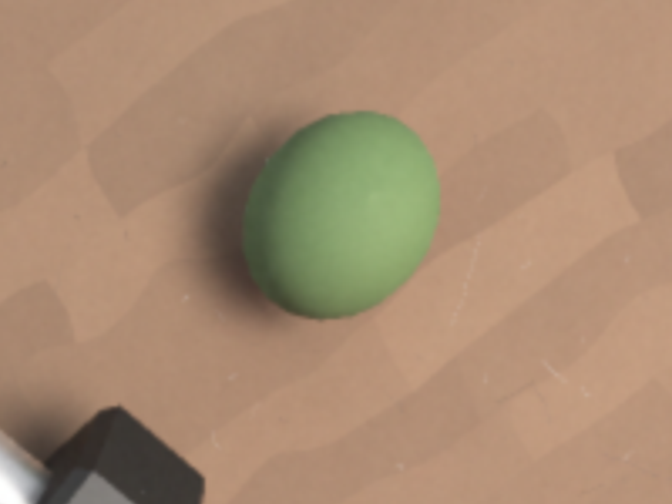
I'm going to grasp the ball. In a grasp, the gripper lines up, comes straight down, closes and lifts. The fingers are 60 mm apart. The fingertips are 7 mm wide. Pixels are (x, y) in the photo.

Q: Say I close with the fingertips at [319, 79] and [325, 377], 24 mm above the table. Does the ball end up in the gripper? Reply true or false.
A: true
